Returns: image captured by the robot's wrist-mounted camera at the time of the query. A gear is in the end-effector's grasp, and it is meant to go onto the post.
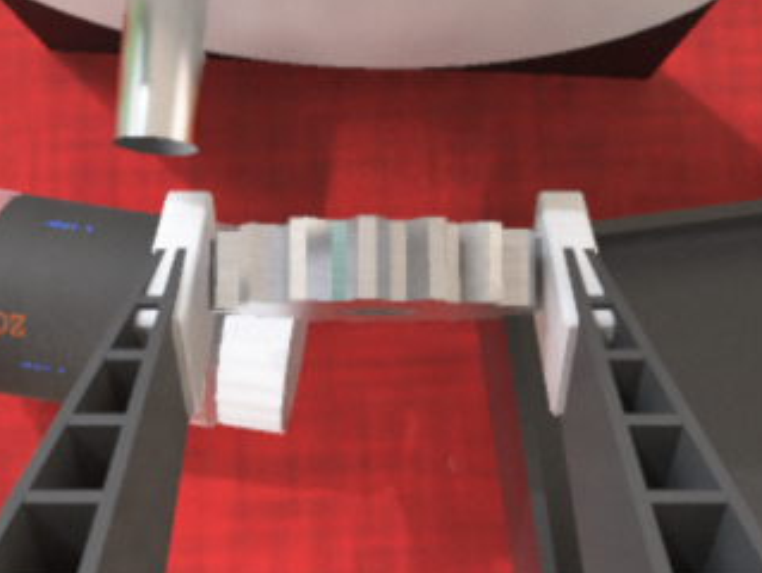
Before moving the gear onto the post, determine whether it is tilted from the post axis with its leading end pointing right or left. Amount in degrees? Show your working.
Leading end at (375, 242)
10 mm back along its center line: (375, 308)
If it were straight, that would be at (372, 308)
The difference has a component of 3.3 px right
At about 6.67 px/mm, that's 3.3 / 6.67 = 0.5 mm
Its rear end leans asin(0.5 / 10) = 3° that way, so its leading end points left
Answer: Left, 3 deg
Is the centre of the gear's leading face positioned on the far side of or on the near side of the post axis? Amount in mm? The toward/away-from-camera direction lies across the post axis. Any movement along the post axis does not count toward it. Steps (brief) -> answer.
Leading end at (375, 242), post at (155, 146)
Gap along the axis ≈ 10.3 mm
Pushed straight on, it lands at (379, 175)
Its miss has a component of 12.5 px to the far side
Scale that way ≈ 1.5 px/mm
Offset = 12.5 / 1.5 = 8.3 mm
Answer: Far side, 8.3 mm
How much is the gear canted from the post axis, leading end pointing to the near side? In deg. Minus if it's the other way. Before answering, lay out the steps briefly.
If it were straight, the gear would be seen about 82° from end-on
It's seen about 82° from end-on
Its rear end leans 82 - 82 = 0°
Answer: 0
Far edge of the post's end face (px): (159, 155)
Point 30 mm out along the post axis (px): (138, 360)
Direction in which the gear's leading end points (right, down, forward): [0.00, -0.99, 0.12]
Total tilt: 3 deg
